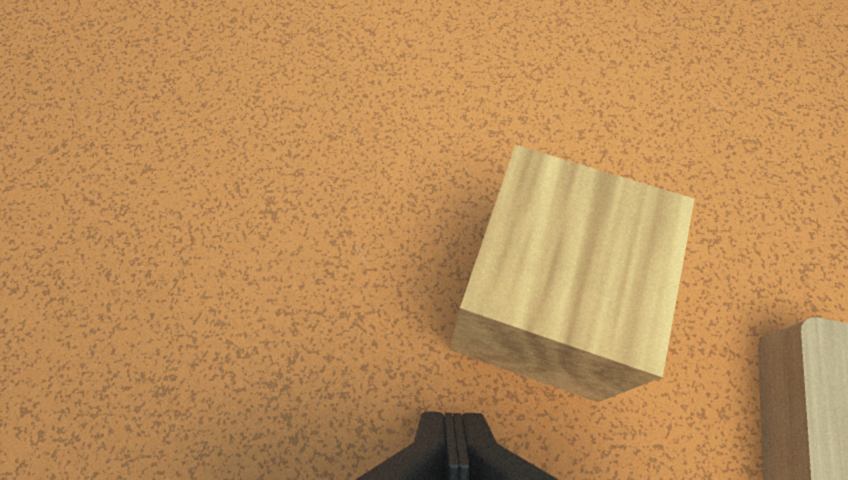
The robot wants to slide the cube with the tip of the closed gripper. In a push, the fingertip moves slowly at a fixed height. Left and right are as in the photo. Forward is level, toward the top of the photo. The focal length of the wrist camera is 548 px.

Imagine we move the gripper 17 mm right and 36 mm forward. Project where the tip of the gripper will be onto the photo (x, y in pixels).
(502, 324)

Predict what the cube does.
It slides, and turns clockwise by about 10° (seen from above).

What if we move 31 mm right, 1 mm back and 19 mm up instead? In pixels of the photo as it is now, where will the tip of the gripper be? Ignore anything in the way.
(572, 444)

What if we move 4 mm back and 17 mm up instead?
(455, 456)

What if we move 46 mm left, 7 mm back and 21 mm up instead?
(279, 468)
